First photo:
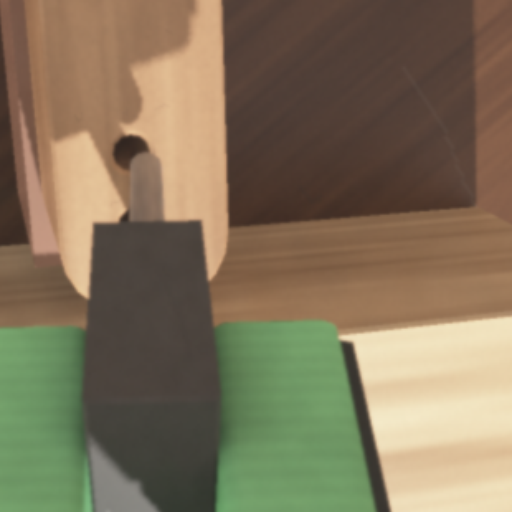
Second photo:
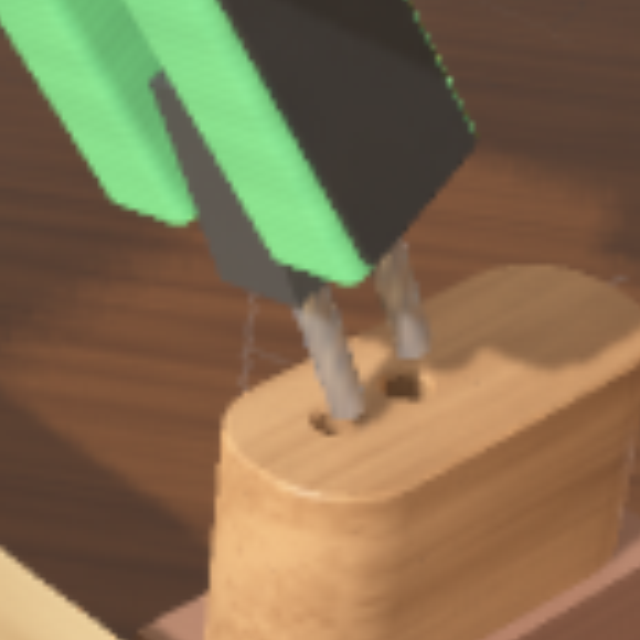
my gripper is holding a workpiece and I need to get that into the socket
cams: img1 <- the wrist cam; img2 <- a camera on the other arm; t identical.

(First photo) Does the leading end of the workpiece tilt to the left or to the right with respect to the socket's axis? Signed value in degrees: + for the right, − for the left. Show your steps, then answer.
Leading end at [146, 198]
30 mm back along its center line: [152, 433]
If it were straight, that would be at [233, 320]
The difference has a component of 72.9 px to the left
At about 13.57 px/mm, that's 72.9 / 13.57 = 5.4 mm
Its rear end leans asin(5.4 / 30) = 10° that way, so its leading end points to the right
So: 10
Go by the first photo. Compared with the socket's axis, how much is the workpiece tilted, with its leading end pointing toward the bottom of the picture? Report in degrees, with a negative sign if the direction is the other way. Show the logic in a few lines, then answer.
Leading end at [146, 198]
30 mm back along its center line: [152, 433]
If it were straight, that would be at [233, 320]
The difference has a component of 118.5 px toward the bottom of the picture
At about 12.52 px/mm, that's 118.5 / 12.52 = 9.5 mm
Its rear end leans asin(9.5 / 30) = 18° that way, so its leading end points toward the top of the picture
So: -18
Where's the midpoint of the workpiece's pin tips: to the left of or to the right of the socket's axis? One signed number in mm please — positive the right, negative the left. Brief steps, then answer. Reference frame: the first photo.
Leading end at [146, 198], socket at [134, 190]
Gap along the axis ≈ 2.9 mm
Pushed straight in, it lands at [141, 190]
Its miss has a component of 7.0 px to the right
Scale that way ≈ 9.33 px/mm
Offset = 7.0 / 9.33 = 0.8 mm
So: 0.8
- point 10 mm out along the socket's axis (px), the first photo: [154, 219]
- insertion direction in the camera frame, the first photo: [-0.21, -0.27, 0.94]
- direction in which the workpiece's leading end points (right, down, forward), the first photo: [-0.02, -0.57, 0.82]
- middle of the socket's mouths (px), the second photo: [373, 402]
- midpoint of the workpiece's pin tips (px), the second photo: [382, 376]
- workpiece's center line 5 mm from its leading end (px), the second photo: [366, 329]
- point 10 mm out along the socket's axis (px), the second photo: [386, 297]
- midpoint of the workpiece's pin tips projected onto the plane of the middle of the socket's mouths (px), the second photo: [378, 406]
